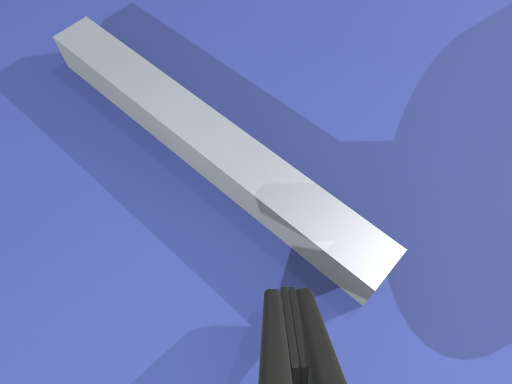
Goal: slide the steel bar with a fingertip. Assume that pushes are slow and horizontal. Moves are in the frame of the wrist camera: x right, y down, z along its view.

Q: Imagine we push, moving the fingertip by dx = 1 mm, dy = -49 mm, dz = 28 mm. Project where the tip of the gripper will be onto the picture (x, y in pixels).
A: (283, 155)

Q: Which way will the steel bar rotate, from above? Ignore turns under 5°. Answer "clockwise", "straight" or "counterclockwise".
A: counterclockwise

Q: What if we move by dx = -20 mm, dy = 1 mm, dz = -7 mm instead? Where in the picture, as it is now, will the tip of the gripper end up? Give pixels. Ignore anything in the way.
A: (223, 311)
